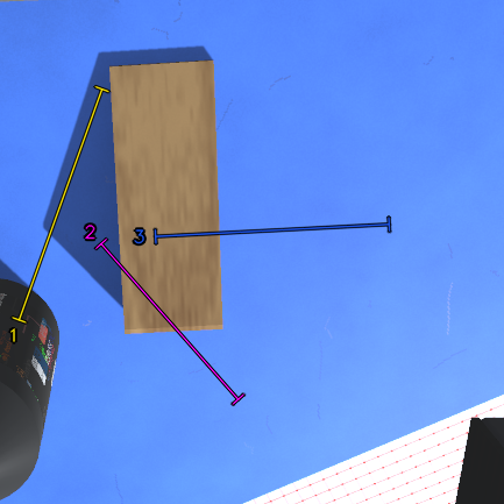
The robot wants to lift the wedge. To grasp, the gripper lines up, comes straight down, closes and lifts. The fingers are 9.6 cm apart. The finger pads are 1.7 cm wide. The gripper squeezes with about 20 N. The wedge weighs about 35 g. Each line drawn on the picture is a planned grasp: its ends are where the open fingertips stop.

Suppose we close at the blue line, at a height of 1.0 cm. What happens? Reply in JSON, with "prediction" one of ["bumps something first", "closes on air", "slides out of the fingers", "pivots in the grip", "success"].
{"prediction": "bumps something first"}
